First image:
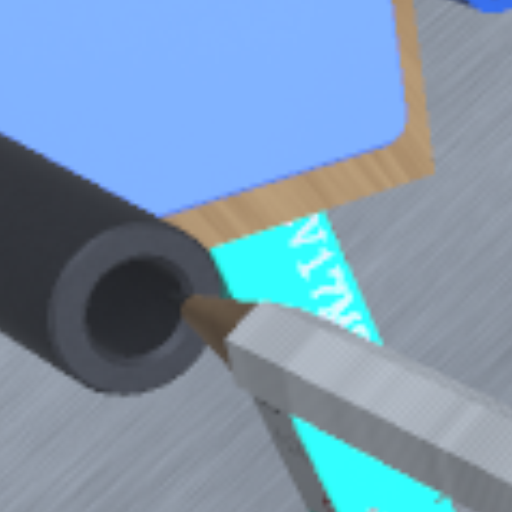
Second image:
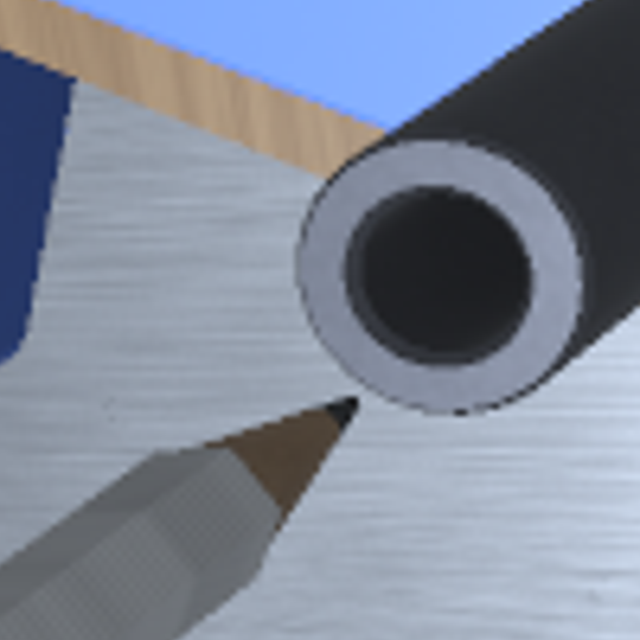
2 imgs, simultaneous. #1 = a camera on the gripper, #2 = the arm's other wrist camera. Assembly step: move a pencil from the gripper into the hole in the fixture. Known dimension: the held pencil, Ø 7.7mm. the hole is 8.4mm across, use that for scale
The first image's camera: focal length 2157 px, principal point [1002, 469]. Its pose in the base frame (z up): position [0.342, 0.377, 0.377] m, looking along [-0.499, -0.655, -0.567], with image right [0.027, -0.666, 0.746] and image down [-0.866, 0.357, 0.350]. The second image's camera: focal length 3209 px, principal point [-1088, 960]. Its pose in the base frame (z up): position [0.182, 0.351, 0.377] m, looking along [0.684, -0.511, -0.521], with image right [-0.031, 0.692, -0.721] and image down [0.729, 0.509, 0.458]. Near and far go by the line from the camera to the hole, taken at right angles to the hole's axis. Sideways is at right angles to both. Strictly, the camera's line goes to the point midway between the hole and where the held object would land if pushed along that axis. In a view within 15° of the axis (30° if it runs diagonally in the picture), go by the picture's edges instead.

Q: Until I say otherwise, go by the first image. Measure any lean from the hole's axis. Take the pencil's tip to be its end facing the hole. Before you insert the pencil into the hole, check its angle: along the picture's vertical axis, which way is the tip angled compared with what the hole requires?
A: Down

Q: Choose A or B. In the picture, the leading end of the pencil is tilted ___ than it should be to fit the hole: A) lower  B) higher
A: A

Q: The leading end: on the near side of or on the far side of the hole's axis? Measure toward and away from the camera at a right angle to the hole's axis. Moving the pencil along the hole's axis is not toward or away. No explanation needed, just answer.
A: Near side

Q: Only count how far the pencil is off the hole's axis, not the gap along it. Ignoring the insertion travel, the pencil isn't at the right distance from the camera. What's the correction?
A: Move it farther from the camera.
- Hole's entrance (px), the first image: [140, 311]
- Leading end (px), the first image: [171, 297]
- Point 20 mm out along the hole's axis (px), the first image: [277, 392]
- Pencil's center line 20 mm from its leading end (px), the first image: [319, 371]
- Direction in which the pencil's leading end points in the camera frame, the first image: [-0.76, -0.32, 0.57]
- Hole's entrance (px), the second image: [436, 278]
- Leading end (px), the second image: [352, 403]
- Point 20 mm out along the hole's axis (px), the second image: [234, 425]
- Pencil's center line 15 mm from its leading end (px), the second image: [191, 525]
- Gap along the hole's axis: 7 mm
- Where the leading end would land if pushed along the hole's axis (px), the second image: [422, 350]
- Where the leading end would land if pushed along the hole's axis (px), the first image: [123, 269]

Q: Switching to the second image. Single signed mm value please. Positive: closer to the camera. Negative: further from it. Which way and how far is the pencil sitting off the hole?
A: -3

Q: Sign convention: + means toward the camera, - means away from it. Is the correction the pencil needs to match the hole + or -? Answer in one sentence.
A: The correction is +.
